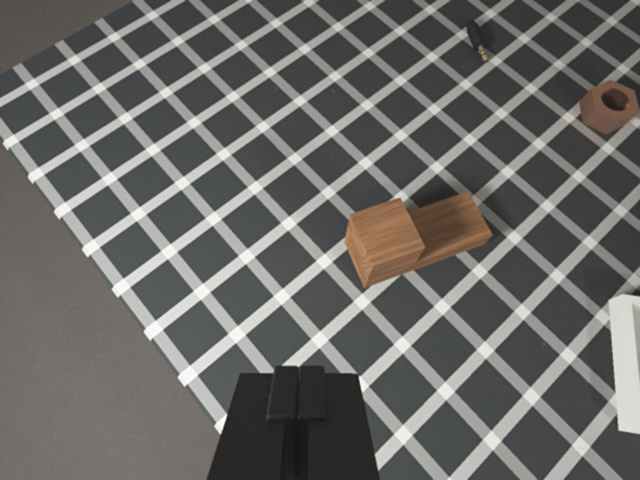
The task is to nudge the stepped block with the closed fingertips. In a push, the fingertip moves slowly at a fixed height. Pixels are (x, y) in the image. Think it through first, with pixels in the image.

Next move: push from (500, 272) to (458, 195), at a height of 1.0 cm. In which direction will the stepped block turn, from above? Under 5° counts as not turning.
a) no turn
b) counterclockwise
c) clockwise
Center of mass: (404, 239)
Looking along the push, its line passes 5.1 cm right of the center of mass.
Pushing on the right turns it counterclockwise.
Answer: b
